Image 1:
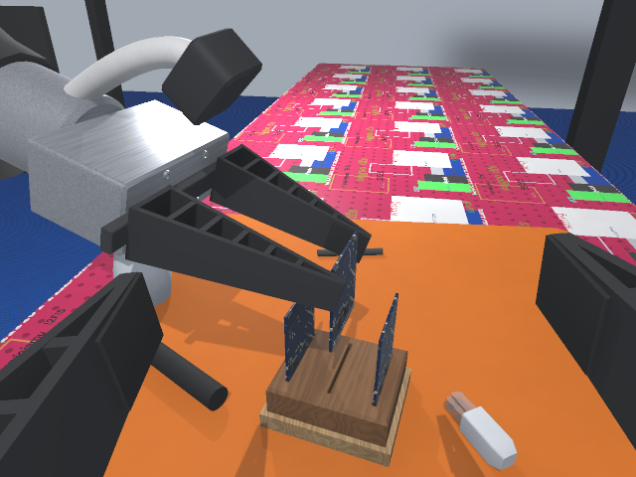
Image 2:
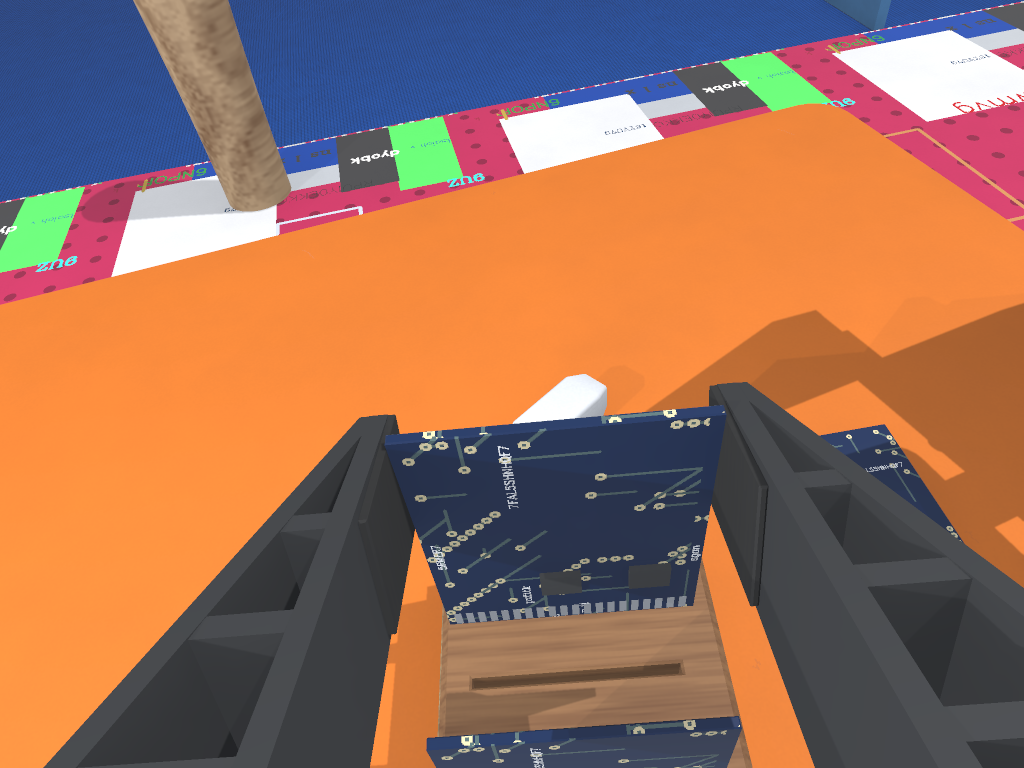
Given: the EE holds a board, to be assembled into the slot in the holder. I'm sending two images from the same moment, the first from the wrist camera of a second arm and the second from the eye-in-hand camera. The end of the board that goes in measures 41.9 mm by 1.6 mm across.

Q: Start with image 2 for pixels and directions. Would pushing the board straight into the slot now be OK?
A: Yes. It's lined up and straight, so slide it straight in.
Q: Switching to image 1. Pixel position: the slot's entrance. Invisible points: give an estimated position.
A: (340, 366)
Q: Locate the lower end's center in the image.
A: (342, 327)
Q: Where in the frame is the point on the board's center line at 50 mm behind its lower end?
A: (345, 249)
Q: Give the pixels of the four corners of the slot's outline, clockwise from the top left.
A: (349, 342), (352, 343), (331, 393), (327, 392)
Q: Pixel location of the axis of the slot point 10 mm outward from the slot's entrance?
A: (341, 353)
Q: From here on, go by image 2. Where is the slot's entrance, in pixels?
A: (576, 674)
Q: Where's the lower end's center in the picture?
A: (570, 611)
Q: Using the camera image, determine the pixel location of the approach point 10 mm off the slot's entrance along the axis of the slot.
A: (574, 654)
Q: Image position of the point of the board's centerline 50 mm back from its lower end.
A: (553, 426)
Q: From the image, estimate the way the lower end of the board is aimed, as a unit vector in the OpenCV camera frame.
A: [0.10, 0.69, 0.72]
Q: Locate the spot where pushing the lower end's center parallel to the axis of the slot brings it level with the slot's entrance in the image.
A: (576, 675)
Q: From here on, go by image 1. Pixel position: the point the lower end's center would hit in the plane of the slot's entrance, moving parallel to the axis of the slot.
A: (340, 366)
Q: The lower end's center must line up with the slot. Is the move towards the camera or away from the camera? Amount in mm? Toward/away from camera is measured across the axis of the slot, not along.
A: 0 mm
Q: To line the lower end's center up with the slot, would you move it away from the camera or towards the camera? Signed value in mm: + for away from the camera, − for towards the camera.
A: 0
